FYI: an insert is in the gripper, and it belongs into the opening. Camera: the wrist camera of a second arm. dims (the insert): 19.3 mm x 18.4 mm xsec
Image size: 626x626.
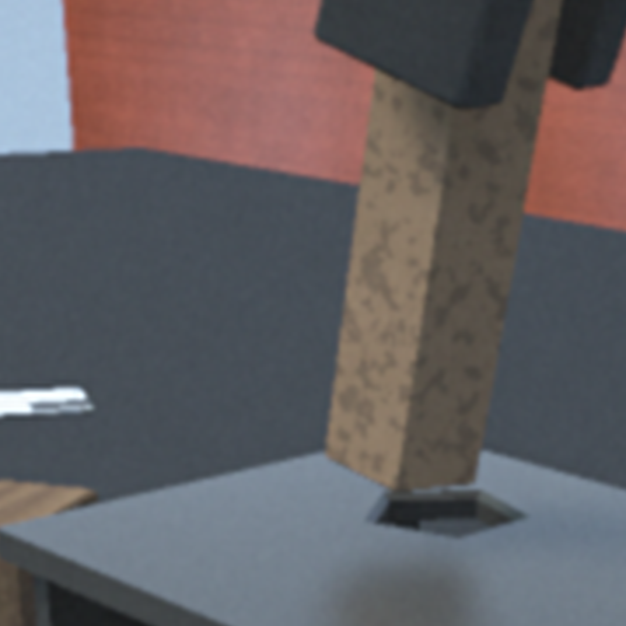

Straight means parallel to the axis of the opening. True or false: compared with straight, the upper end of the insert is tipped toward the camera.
True
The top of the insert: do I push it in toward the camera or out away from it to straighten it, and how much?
Out away from the camera, 6 degrees
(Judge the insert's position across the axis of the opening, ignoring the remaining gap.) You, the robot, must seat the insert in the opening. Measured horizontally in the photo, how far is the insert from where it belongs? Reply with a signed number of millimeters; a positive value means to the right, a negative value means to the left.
-5.5 mm
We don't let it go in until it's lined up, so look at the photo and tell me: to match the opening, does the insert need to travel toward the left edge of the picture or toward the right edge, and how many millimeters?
Toward the right edge, 5.5 mm
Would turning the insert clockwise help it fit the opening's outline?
No.
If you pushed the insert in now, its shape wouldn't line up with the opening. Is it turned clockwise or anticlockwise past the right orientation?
It's turned clockwise past it.
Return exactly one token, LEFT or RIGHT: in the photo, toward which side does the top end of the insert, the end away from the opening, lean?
RIGHT
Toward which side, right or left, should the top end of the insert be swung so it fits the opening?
left
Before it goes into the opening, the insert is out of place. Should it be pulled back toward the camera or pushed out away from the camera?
Pushed out
